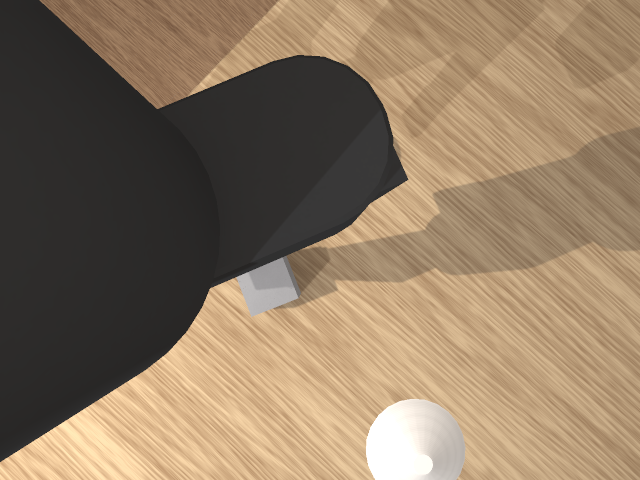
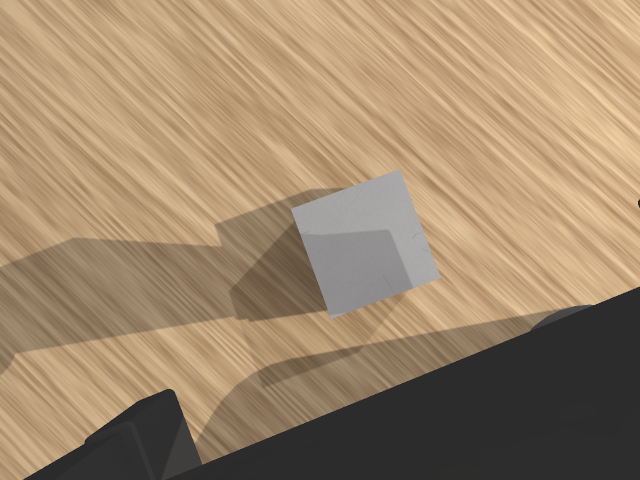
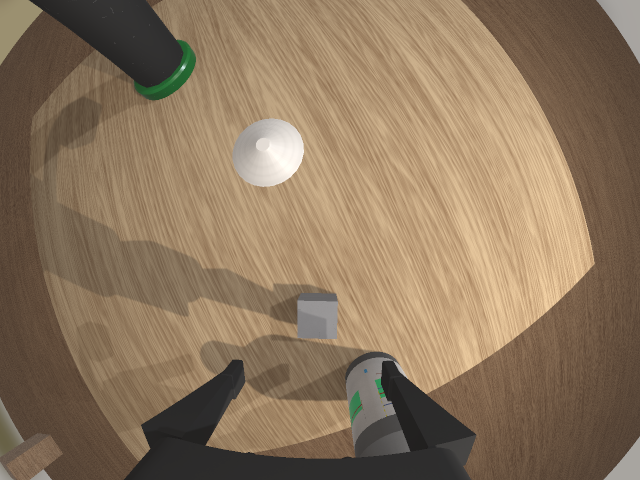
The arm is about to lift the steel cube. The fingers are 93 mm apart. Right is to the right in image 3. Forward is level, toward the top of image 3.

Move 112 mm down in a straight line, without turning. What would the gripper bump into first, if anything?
The table
